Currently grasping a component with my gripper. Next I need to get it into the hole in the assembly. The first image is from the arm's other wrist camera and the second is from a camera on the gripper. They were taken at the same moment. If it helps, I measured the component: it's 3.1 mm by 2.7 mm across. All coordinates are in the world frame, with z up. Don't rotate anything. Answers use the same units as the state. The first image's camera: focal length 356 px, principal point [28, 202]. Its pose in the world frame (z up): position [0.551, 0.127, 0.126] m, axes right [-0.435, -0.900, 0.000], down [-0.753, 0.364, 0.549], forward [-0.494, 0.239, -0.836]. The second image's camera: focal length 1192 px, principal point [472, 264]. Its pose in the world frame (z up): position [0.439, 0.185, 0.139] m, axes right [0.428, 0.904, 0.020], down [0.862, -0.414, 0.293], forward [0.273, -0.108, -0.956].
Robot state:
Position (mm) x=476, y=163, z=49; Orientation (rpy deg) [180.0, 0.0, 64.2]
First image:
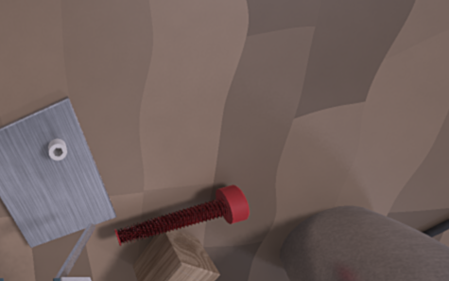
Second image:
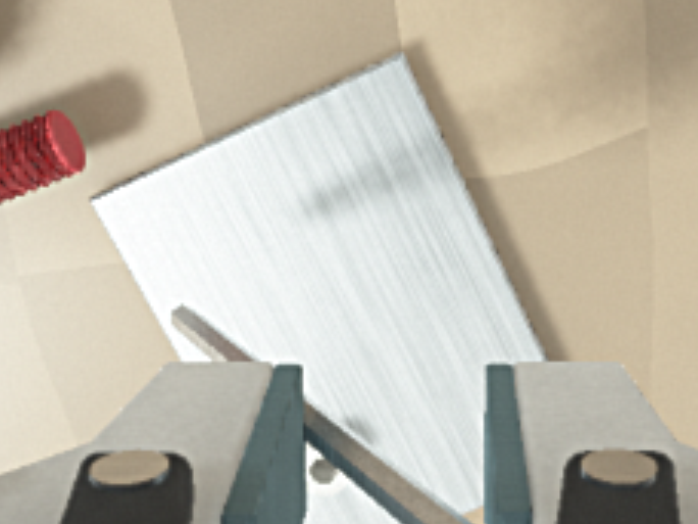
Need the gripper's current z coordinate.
49
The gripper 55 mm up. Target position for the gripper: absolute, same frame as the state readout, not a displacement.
x=476, y=163, z=104
